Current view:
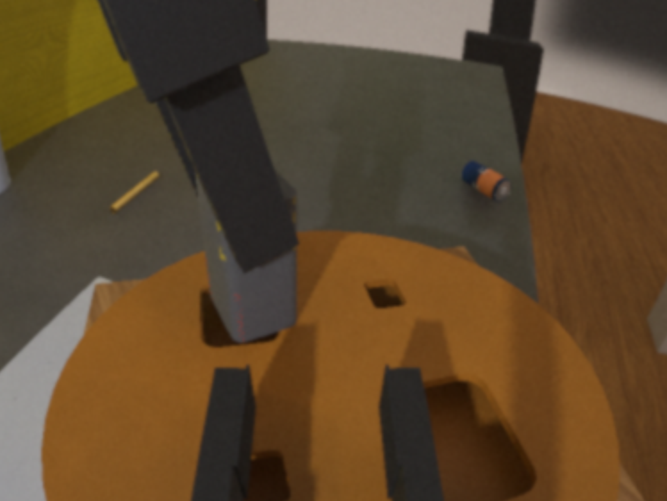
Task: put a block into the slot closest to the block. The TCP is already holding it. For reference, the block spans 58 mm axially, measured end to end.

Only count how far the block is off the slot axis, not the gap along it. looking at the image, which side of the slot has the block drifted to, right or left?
right
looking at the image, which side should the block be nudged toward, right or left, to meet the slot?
left
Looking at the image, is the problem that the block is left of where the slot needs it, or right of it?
It's right of it.
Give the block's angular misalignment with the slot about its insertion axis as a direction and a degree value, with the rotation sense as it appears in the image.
anticlockwise 15 deg
